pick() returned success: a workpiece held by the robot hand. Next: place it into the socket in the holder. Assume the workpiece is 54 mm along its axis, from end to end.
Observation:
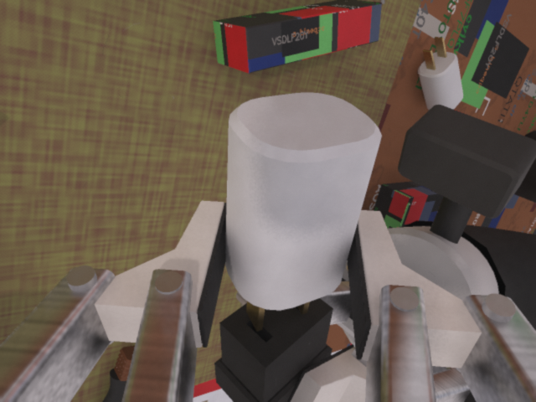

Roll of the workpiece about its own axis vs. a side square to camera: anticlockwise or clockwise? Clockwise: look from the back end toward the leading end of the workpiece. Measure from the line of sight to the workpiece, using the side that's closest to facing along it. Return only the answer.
Anticlockwise

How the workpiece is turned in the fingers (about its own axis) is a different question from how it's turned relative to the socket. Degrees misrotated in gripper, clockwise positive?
-31°

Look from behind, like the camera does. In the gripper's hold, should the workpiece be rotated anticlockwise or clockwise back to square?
It should be rotated clockwise by 31 degrees.

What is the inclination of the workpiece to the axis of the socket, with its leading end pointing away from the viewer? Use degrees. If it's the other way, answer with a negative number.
0

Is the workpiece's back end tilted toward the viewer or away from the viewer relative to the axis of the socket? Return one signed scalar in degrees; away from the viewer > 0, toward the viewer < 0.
0

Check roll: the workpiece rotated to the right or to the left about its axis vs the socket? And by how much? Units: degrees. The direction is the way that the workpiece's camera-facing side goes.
Left, 18°

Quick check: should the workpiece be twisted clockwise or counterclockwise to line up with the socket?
counterclockwise

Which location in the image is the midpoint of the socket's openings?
x=277, y=315

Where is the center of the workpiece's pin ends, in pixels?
x=276, y=313

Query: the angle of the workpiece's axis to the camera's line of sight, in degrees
37°

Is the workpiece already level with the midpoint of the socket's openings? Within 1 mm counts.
Yes

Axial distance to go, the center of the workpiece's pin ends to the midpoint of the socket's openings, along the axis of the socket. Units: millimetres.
0 mm

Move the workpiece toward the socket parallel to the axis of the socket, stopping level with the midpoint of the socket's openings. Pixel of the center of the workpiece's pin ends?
x=276, y=314
